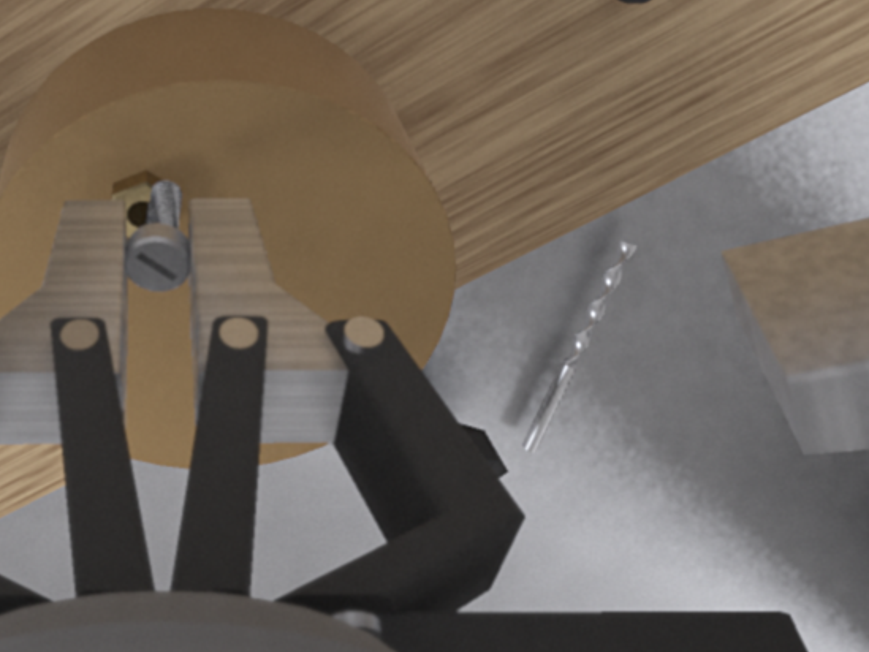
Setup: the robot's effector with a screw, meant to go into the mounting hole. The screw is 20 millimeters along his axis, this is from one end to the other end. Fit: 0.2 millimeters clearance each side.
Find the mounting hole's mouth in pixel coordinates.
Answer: (142, 214)

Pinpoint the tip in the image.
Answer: (166, 193)

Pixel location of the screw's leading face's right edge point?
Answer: (181, 193)

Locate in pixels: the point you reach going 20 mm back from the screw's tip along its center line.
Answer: (156, 266)

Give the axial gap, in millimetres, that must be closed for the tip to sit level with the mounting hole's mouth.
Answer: 2.3 mm

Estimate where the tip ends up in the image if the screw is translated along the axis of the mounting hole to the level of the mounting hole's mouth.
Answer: (166, 186)

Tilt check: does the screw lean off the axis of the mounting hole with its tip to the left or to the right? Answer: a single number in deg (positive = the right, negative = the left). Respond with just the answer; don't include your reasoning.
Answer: 5

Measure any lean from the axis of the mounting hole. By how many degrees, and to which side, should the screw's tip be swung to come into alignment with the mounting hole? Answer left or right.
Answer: 5 degrees, left

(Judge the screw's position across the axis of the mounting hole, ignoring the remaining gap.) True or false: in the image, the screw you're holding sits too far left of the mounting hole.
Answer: False

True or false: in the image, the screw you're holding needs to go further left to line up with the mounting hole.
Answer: True

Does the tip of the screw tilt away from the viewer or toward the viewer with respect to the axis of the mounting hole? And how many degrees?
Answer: 0°

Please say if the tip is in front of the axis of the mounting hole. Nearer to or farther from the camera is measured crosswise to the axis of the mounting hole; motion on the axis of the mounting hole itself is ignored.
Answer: yes
